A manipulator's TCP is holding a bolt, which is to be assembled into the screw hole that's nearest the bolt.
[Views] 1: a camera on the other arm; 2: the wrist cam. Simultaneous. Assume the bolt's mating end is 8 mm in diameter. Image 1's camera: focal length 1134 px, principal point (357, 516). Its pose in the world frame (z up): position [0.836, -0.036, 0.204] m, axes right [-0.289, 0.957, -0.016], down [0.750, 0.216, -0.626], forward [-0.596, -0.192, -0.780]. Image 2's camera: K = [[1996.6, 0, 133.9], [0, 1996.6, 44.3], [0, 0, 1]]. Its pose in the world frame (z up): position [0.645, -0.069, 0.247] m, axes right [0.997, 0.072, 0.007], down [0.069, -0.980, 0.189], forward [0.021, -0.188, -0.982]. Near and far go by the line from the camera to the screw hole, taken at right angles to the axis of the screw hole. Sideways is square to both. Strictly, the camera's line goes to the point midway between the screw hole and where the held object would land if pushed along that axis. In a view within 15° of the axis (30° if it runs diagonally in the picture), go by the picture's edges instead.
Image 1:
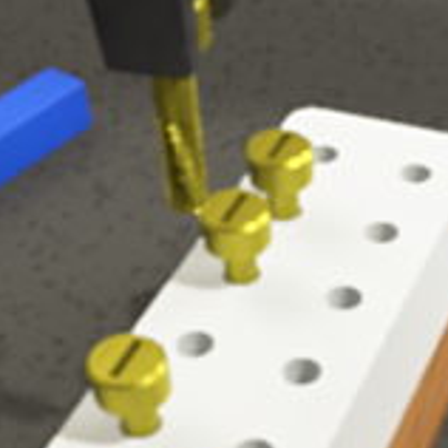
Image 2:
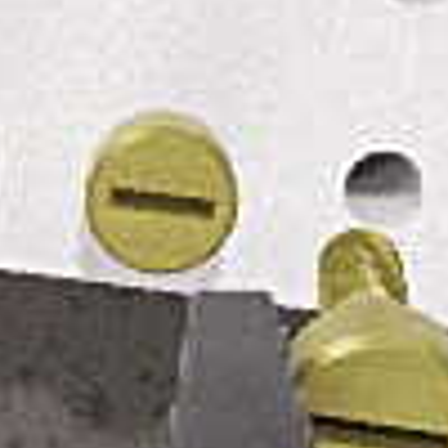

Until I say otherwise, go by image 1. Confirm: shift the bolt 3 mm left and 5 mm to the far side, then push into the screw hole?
No. That move goes the wrong way. Swing the bolt's back end 5 degrees to the near side, pivoting on its tip. Move the bolt 3 mm left and 5 mm to the near side. Then slide it straight in.
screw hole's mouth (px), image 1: (194, 344)
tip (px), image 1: (189, 204)
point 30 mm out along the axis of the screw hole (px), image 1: (174, 226)
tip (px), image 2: (359, 266)
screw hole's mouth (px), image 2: (383, 189)
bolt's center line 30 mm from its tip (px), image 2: (374, 388)
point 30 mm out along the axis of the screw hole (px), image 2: (426, 273)
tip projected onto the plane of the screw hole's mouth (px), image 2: (325, 180)
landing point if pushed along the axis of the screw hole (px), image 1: (208, 325)
